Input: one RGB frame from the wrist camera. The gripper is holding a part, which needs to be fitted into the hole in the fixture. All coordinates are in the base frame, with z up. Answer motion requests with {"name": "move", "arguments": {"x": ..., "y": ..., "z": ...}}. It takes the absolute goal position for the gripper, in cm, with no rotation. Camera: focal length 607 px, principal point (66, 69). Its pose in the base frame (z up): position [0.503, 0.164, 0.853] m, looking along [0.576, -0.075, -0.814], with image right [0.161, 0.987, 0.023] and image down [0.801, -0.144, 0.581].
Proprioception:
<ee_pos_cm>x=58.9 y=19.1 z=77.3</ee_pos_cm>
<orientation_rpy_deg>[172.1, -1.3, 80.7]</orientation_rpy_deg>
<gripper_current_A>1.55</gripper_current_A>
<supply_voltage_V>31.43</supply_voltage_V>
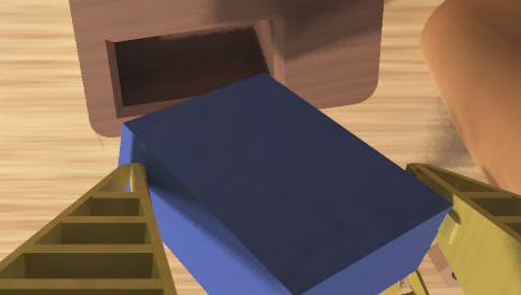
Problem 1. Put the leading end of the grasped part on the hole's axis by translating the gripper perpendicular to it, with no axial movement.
{"name": "move", "arguments": {"x": 58.9, "y": 19.7, "z": 77.3}}
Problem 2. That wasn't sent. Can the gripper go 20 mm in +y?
{"name": "move", "arguments": {"x": 58.9, "y": 21.1, "z": 77.3}}
